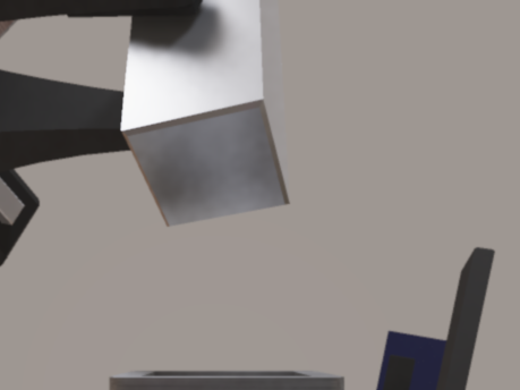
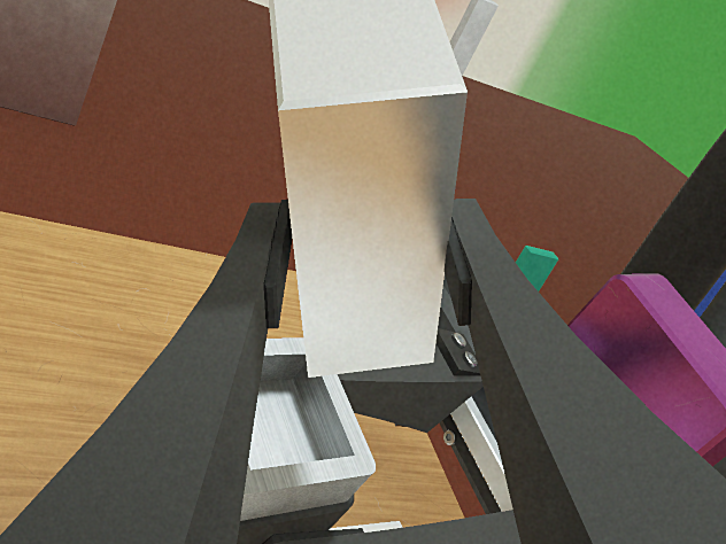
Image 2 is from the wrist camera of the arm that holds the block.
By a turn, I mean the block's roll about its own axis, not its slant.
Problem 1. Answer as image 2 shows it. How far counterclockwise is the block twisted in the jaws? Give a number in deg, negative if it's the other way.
+6.4
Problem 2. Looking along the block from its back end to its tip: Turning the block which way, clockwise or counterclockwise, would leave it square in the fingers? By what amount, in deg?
clockwise, 6.4°
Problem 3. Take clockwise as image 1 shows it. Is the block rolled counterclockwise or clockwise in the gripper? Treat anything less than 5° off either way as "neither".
clockwise
